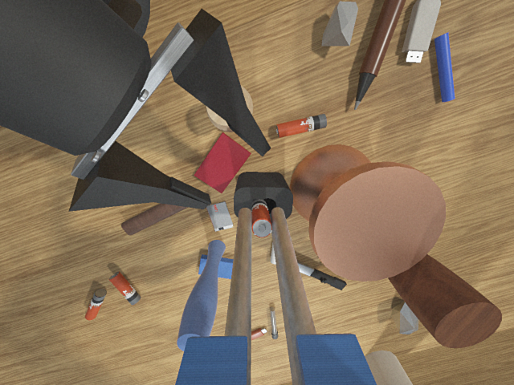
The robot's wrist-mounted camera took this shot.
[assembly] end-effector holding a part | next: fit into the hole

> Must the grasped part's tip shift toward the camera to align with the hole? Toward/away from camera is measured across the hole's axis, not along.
No

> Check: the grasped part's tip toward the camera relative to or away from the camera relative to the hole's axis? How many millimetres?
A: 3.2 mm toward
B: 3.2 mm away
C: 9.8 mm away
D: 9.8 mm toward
A

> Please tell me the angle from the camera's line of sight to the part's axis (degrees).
18

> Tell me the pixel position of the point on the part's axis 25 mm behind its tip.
(260, 215)

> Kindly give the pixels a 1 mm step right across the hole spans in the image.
1.1

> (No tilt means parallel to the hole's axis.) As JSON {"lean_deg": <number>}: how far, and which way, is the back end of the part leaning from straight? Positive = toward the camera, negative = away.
{"lean_deg": 7}

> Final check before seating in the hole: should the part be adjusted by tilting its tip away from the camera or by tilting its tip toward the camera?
It should be adjusted by tilting its tip 7° toward the camera.

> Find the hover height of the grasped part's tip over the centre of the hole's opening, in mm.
4.5

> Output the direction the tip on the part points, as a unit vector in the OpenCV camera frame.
[-0.03, -0.24, 0.97]

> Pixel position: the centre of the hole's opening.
(267, 206)

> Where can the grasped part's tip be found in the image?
(259, 206)

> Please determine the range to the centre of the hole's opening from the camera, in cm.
19.7 cm

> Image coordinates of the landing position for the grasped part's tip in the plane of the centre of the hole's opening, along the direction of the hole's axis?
(259, 204)

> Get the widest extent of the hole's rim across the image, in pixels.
18

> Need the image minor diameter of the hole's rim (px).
16

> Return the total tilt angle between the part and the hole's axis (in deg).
7
